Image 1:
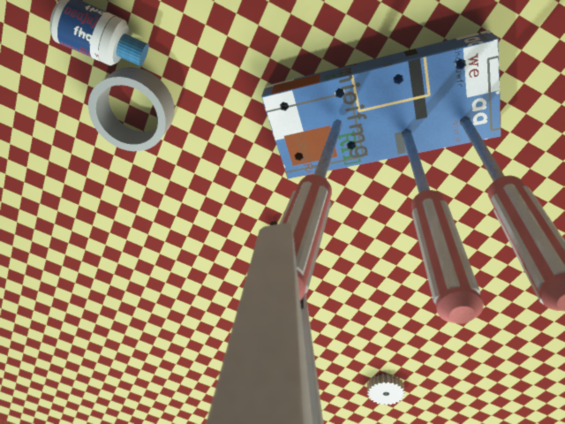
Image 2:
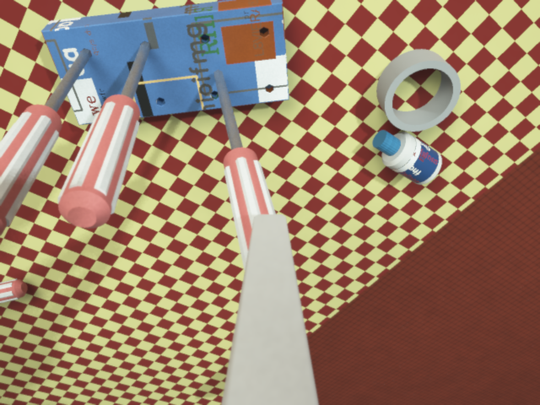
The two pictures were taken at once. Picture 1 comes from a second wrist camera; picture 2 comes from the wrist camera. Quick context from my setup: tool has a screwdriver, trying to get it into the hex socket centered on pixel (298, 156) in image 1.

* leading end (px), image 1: [337, 123]
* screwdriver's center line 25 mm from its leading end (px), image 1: [331, 141]
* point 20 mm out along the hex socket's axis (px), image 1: [296, 174]
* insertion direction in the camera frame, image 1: [0.09, -0.55, 0.83]
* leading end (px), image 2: [218, 73]
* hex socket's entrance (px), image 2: [264, 32]
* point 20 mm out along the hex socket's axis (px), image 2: [267, 46]
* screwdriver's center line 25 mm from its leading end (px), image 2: [224, 98]
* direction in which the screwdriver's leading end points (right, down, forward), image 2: [-0.20, -0.67, 0.72]
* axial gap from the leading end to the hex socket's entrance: 0.48 cm
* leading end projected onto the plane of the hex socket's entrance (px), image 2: [218, 69]
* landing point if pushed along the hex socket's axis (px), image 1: [337, 119]
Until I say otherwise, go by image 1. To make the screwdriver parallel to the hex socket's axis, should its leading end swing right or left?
left
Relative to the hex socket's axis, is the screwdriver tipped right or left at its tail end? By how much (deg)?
left, 7°
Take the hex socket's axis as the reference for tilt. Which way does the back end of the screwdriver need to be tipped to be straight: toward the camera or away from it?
The back end needs to be tipped away from the camera.
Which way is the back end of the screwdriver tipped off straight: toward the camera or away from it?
The back end is tipped toward the camera.
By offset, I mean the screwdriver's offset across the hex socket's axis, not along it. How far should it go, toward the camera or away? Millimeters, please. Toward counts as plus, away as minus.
-22.6 mm
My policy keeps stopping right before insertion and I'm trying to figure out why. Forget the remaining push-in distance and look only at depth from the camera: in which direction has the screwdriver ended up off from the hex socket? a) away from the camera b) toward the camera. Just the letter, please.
b
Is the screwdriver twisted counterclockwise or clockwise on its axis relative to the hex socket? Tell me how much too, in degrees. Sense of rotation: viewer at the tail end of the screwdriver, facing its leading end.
clockwise, 5°
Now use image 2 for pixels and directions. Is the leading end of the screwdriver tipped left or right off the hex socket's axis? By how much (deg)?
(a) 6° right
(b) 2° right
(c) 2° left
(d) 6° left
d
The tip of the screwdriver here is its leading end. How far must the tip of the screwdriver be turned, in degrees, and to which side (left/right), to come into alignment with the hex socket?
6 degrees, right
